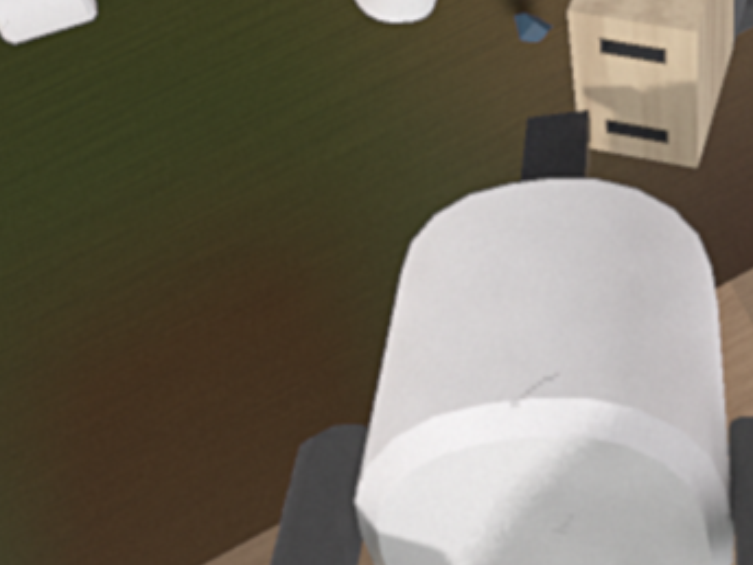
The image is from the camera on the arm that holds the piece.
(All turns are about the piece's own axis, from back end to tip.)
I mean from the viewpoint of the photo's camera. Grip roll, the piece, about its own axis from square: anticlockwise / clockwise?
Anticlockwise

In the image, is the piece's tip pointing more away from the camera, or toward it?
Away

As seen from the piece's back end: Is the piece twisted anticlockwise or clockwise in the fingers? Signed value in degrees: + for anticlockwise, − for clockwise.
8
